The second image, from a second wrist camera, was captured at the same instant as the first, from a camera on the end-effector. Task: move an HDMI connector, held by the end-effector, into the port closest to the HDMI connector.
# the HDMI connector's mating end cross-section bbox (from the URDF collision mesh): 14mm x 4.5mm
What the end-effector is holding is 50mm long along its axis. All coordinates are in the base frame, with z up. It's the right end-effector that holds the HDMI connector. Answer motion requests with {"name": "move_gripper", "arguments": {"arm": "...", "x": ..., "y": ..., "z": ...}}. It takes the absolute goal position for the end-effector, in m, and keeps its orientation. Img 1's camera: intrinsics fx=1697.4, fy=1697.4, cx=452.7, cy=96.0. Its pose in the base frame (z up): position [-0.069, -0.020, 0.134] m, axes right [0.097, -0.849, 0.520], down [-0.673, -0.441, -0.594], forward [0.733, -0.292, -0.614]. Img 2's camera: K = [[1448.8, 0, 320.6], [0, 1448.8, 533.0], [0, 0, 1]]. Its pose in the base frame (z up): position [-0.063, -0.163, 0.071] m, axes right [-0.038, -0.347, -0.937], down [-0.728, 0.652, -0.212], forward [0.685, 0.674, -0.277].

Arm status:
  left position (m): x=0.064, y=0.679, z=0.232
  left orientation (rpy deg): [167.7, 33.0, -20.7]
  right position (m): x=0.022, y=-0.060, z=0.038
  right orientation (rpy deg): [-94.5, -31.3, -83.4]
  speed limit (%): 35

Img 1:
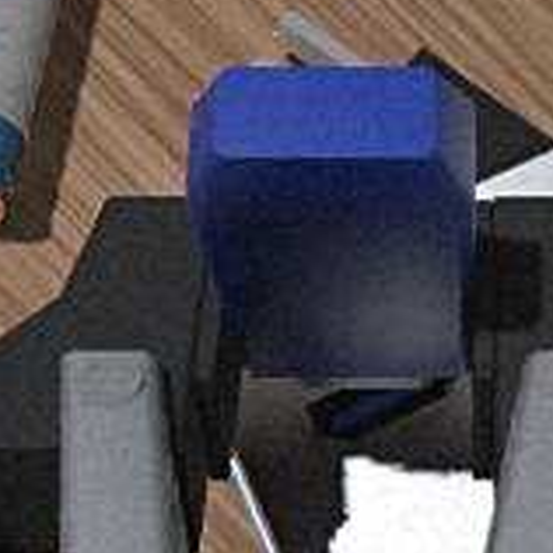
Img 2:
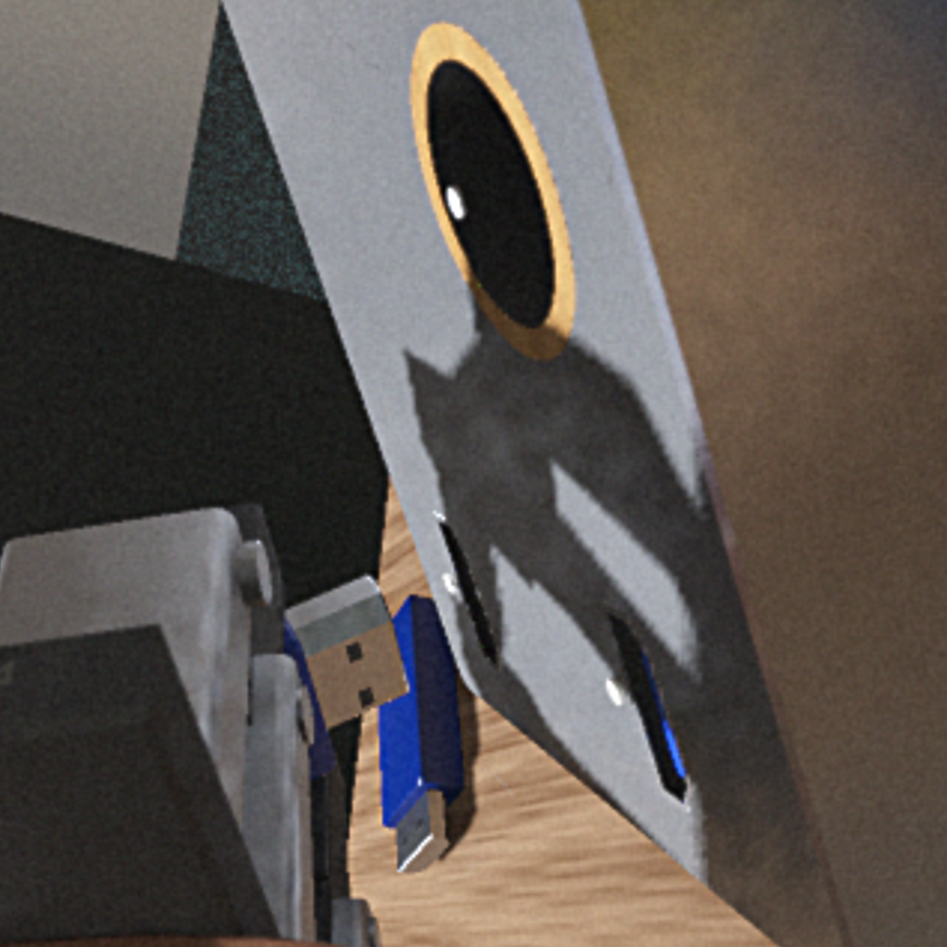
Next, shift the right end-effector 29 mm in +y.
{"name": "move_gripper", "arguments": {"arm": "right", "x": 0.022, "y": -0.031, "z": 0.038}}
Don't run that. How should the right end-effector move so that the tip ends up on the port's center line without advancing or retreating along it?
{"name": "move_gripper", "arguments": {"arm": "right", "x": 0.022, "y": -0.062, "z": 0.039}}
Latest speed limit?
35%
